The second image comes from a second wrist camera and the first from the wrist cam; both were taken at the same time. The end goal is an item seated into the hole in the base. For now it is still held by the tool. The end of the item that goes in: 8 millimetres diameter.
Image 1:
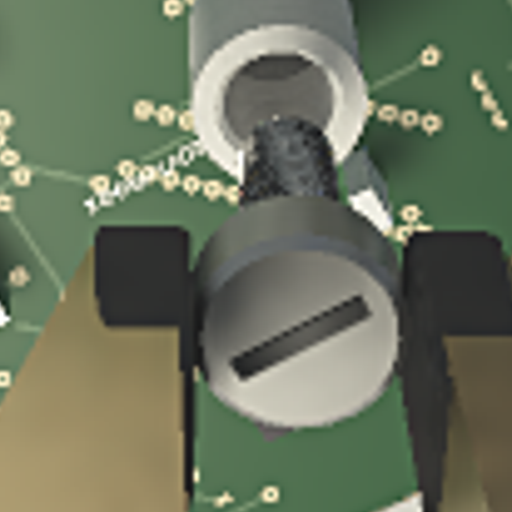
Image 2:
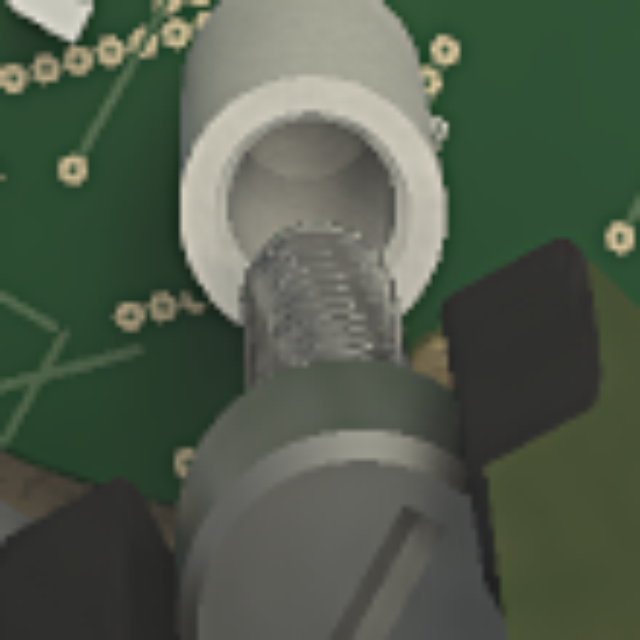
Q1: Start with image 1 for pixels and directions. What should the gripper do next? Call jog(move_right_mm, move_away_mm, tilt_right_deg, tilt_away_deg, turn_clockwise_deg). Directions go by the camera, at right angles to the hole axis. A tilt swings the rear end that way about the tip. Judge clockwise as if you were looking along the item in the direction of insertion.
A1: jog(-0.1, 0.0, 1, 1, 0)

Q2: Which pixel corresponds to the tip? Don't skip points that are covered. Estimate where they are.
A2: (286, 161)

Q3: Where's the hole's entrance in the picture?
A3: (279, 107)

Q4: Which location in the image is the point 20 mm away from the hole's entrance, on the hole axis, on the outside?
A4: (292, 219)

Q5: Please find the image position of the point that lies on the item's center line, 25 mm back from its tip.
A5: (297, 310)

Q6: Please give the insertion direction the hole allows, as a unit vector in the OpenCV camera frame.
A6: [0.03, -0.50, 0.86]

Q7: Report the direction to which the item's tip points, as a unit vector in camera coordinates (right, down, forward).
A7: [0.05, -0.49, 0.87]

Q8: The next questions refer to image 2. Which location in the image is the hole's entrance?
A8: (312, 211)

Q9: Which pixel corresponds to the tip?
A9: (318, 297)

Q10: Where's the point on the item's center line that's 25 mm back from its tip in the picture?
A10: (355, 573)

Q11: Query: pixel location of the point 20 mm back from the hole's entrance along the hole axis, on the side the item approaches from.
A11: (327, 393)

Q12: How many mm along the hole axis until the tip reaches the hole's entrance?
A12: 10 mm

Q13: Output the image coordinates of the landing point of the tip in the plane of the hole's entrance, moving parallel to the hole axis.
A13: (311, 212)

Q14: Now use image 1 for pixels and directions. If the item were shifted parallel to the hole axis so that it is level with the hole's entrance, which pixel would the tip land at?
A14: (280, 107)
